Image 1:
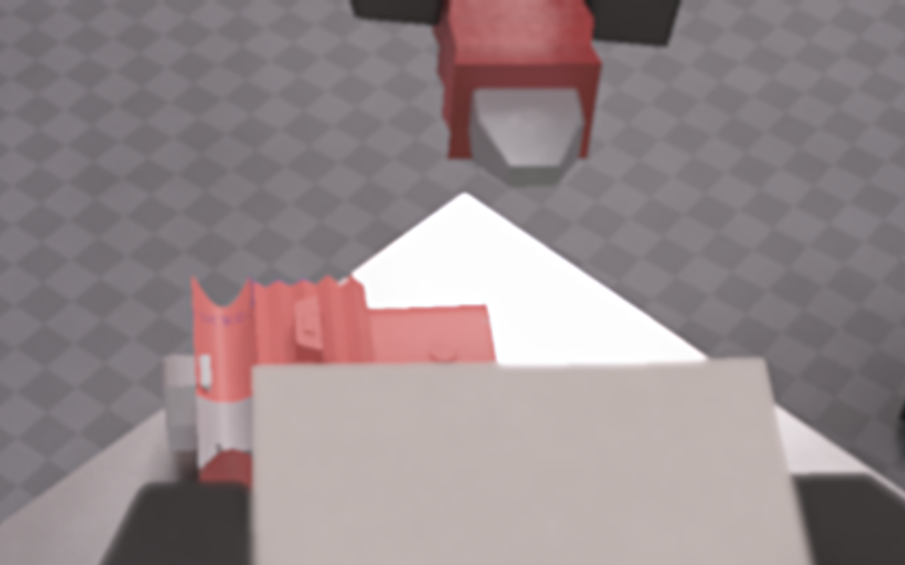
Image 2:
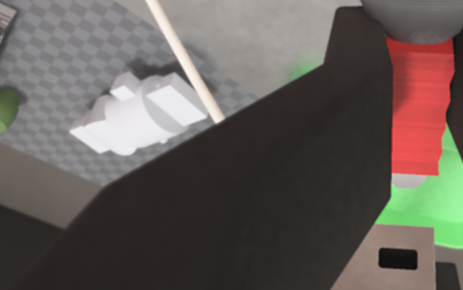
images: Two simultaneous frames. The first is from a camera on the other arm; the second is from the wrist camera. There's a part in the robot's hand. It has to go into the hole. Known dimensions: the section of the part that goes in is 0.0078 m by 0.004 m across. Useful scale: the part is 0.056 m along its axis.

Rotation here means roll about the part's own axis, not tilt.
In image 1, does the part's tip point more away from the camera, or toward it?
toward
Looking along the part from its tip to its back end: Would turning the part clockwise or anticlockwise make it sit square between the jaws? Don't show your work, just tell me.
clockwise
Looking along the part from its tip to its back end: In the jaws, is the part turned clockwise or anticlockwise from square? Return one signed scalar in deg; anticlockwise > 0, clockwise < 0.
6
